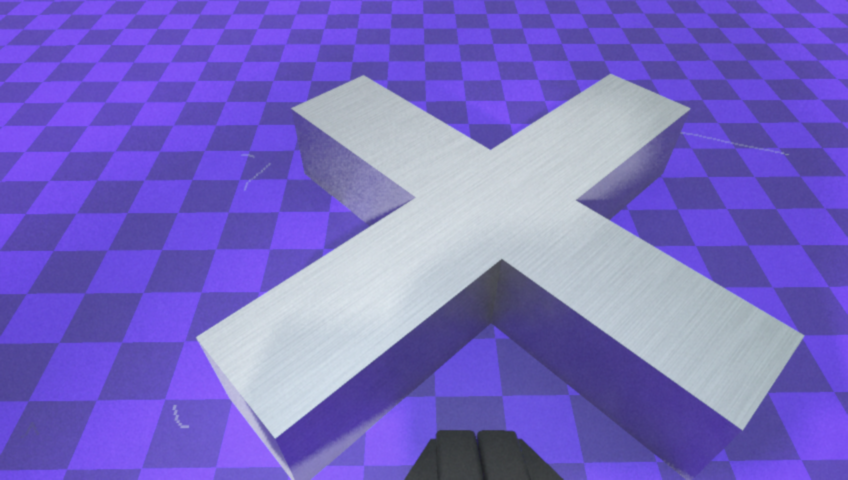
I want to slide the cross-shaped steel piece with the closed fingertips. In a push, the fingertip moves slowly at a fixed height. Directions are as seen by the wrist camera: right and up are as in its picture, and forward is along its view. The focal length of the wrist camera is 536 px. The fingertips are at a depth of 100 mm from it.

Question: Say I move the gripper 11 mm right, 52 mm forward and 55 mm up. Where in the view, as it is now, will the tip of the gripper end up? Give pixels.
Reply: (496, 185)

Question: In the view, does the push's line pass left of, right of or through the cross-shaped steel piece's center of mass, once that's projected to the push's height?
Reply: Through it

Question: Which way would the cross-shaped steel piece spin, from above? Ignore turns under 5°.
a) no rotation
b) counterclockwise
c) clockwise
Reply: a

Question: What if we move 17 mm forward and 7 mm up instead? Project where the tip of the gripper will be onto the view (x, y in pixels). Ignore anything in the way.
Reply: (467, 388)

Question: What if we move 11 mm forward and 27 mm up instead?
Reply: (470, 302)
